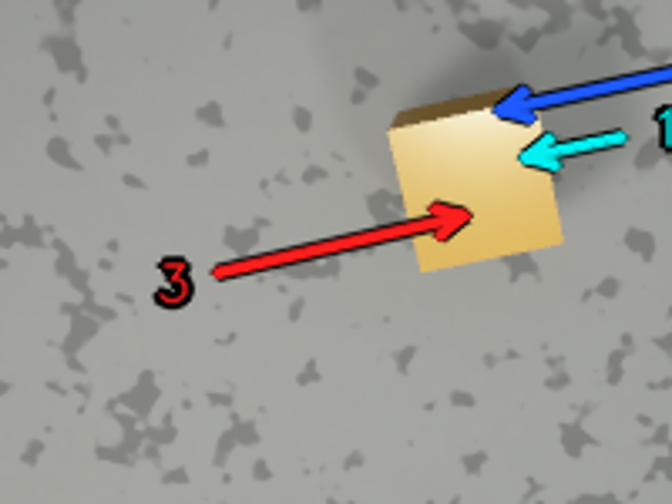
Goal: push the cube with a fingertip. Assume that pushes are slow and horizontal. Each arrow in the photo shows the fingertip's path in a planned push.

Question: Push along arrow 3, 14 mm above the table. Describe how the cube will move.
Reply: It slides, and turns counterclockwise by about 30° (seen from above).
